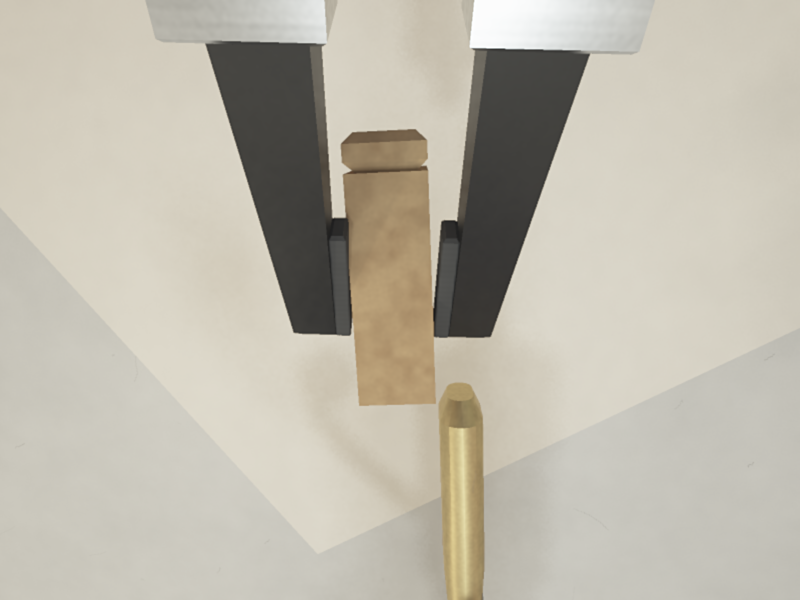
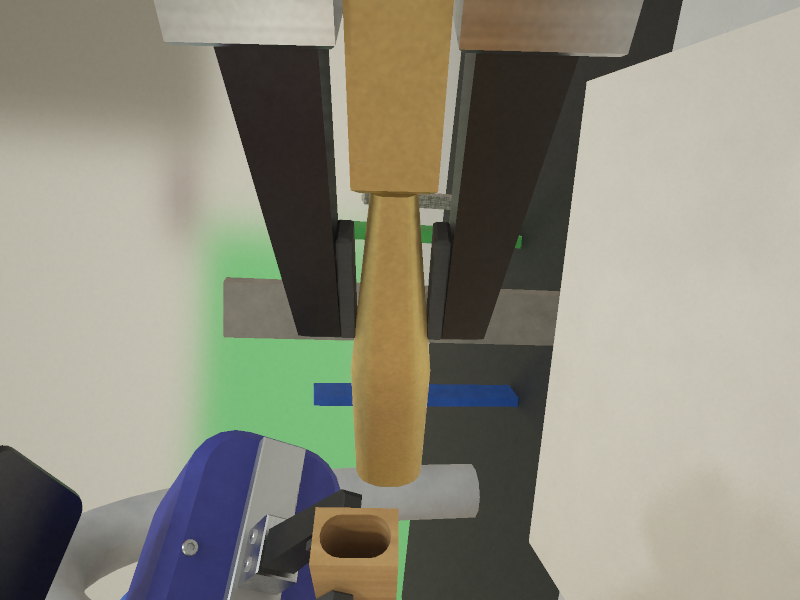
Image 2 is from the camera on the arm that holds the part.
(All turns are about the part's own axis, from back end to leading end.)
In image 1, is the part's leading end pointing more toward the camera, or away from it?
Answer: Toward

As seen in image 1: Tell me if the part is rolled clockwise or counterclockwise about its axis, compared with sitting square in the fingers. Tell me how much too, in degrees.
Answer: 0 degrees
